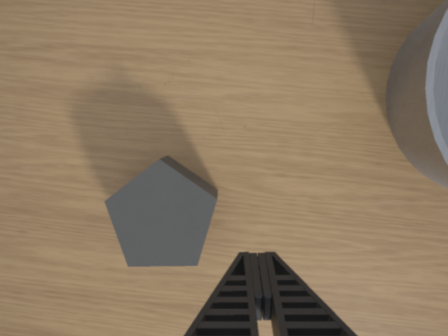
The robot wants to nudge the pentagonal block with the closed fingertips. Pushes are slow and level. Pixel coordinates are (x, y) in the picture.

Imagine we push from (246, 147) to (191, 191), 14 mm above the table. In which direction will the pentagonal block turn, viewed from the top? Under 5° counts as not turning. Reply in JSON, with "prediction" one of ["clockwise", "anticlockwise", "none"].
{"prediction": "none"}
